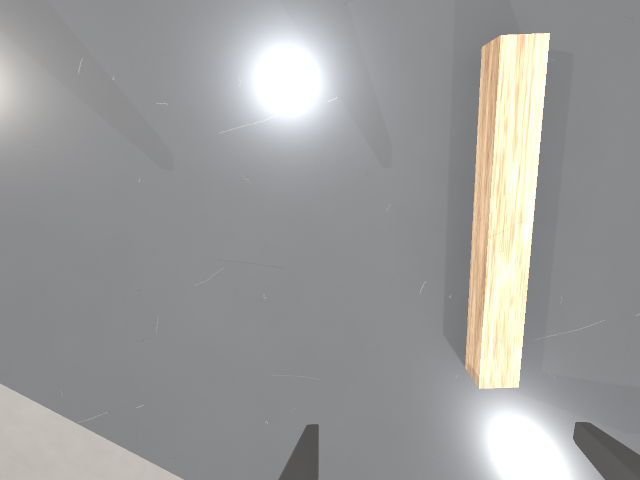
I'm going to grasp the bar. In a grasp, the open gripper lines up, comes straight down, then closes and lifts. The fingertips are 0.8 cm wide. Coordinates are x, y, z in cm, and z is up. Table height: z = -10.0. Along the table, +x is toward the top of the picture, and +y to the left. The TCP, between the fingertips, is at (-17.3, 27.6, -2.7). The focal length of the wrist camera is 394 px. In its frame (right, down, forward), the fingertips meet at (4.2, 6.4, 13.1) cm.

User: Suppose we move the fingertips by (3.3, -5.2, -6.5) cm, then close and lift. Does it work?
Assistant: Yes.

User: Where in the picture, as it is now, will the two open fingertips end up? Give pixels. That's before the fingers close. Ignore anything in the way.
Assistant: (429, 276) and (609, 274)

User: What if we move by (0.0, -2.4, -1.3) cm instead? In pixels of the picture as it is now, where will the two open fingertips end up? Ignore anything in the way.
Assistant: (383, 407) and (616, 405)

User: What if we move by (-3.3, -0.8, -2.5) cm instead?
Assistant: (338, 458) and (543, 457)

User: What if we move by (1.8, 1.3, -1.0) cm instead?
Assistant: (281, 367) and (524, 365)

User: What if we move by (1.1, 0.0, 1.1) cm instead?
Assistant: (318, 426) and (602, 423)

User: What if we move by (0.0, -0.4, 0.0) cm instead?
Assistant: (329, 432) and (584, 430)

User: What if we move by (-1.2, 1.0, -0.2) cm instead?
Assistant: (289, 459) and (535, 457)

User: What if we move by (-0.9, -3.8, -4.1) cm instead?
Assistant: (405, 384) and (599, 382)
